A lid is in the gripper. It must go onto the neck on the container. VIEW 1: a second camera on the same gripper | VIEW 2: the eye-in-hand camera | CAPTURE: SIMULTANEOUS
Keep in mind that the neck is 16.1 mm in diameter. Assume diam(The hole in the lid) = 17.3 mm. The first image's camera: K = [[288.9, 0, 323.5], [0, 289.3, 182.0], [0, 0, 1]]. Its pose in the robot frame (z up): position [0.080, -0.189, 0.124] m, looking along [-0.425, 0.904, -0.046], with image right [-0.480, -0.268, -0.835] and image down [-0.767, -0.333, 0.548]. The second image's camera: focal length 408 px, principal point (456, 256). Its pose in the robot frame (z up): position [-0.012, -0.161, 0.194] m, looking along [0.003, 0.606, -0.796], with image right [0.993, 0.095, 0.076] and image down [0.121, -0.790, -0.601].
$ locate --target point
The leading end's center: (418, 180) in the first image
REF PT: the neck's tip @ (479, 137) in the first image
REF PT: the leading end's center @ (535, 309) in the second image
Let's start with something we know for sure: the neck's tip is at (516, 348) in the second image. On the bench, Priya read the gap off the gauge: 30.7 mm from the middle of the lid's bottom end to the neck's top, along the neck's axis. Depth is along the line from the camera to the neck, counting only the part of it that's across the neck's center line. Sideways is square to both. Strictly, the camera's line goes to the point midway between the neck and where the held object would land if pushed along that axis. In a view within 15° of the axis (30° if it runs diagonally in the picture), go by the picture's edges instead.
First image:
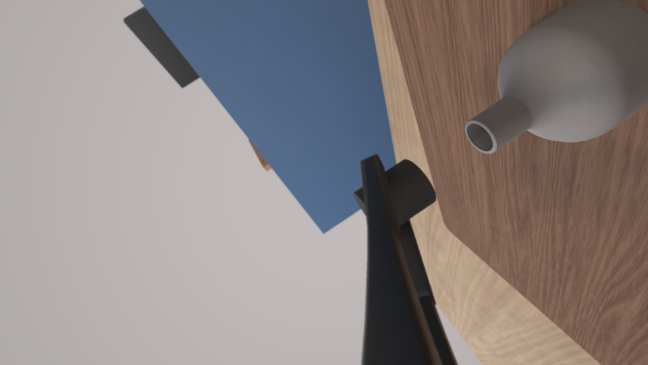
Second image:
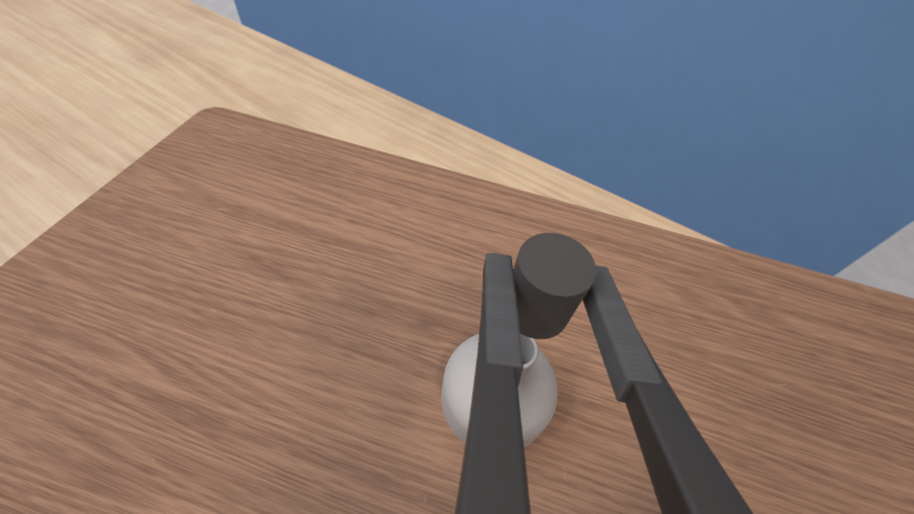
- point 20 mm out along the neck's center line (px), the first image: (438, 164)
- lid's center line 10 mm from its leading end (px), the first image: (398, 194)
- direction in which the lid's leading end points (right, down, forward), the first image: [0.84, -0.55, 0.05]
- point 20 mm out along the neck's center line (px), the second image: (528, 322)
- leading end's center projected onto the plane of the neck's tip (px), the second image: (516, 350)
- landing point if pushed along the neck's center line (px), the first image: (481, 138)
